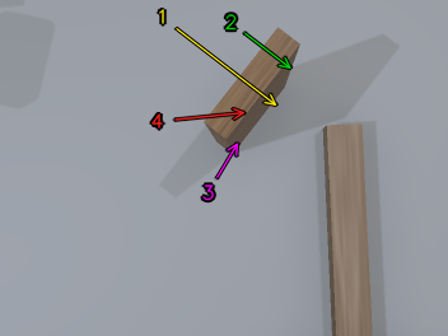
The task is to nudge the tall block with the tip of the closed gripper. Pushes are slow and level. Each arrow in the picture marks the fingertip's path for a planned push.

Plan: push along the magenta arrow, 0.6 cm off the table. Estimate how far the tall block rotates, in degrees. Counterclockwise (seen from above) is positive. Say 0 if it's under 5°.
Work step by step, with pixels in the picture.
The push goes from (217, 177) to (237, 144).
In the picture, it goes mostly up.
The center of mass is at (251, 101). Projected to the push's height, it's at (250, 113).
The push's line passes through the center of mass.
Pushing up, through the center of mass, slides it with almost no turn.
Answer: 0
